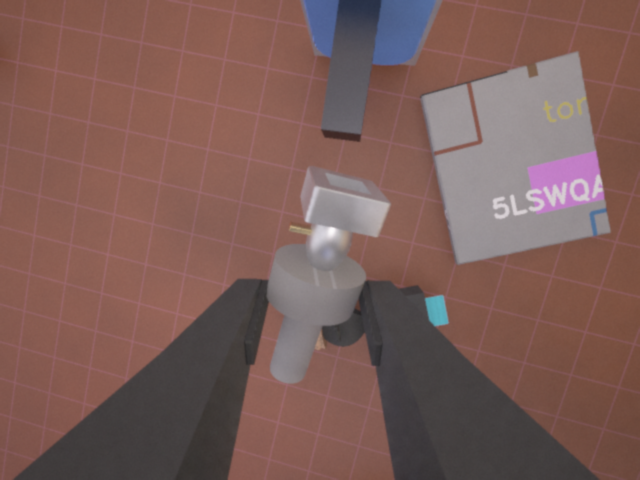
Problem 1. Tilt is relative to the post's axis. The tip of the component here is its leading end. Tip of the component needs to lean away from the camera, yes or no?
Yes
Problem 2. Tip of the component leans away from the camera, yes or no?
No
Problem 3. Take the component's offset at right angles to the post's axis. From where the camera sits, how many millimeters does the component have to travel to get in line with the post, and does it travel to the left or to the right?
3.2 mm, to the left
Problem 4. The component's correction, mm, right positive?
-3.2 mm
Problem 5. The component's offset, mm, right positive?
3.2 mm
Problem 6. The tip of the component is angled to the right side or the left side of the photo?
It is angled to the right side.
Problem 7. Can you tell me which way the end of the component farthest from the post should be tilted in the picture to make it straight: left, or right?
Right
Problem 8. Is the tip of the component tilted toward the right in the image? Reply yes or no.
yes
